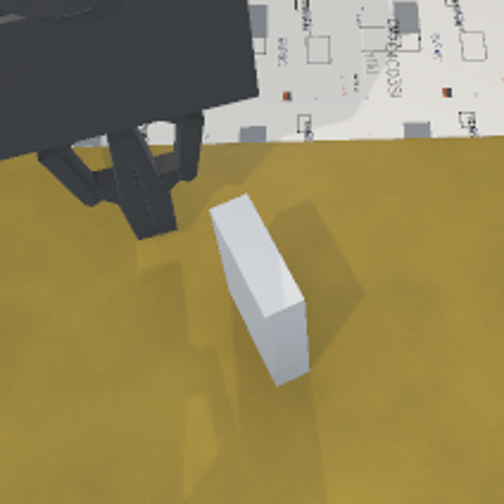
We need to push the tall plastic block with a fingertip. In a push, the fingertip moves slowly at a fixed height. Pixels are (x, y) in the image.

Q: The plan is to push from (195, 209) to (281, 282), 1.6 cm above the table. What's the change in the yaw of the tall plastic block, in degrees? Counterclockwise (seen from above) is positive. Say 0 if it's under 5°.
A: -16
